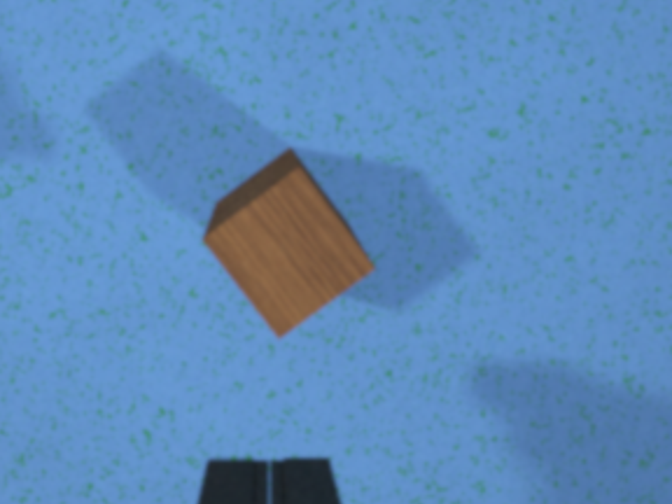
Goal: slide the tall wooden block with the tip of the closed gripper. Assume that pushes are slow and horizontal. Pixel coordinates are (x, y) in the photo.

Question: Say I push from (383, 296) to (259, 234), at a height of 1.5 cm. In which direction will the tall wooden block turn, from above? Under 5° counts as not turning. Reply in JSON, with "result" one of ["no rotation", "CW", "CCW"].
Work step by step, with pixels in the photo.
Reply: In the photo, it goes mostly left.
The center of mass is at (285, 230). Projected to the push's height, it's at (283, 220).
The push's line passes below the center of mass.
Pushing left, below the center of mass, turns it clockwise.
Answer: {"result": "CW"}
